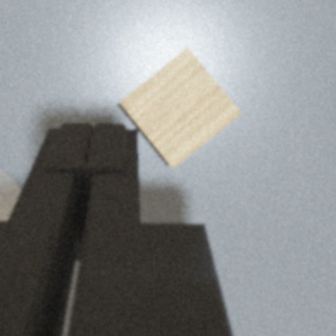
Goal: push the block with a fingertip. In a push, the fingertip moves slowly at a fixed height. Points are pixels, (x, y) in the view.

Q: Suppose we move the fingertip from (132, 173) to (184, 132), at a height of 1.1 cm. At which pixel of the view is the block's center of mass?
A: (178, 106)

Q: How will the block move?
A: It slides, and turns counterclockwise by about 40° (seen from above).
